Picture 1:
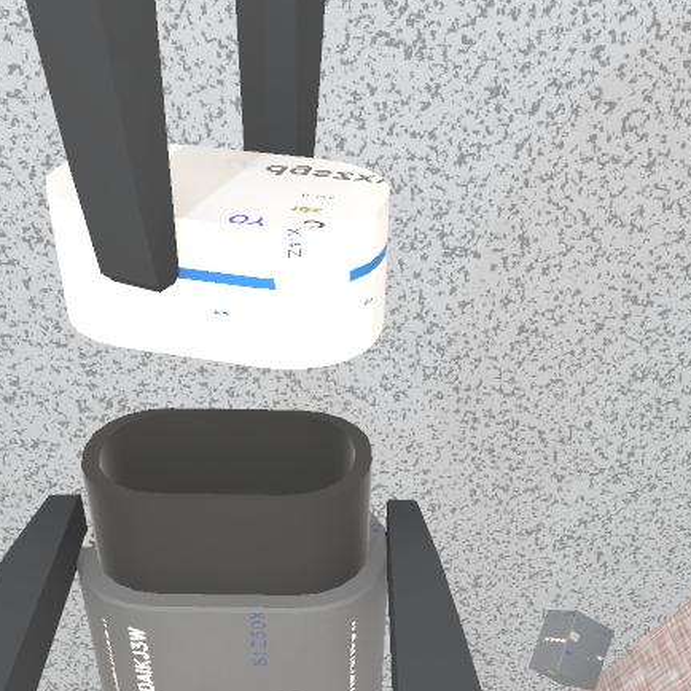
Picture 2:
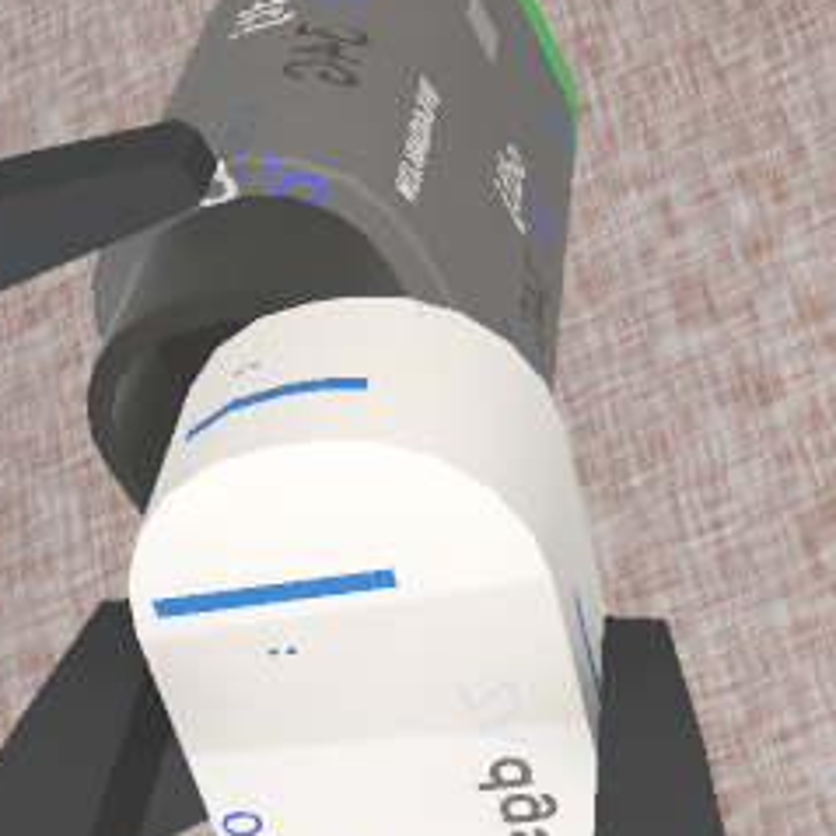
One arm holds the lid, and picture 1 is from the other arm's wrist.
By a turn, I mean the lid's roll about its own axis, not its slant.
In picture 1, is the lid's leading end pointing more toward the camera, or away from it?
Away
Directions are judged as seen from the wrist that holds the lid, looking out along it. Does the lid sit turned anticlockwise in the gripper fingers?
Yes
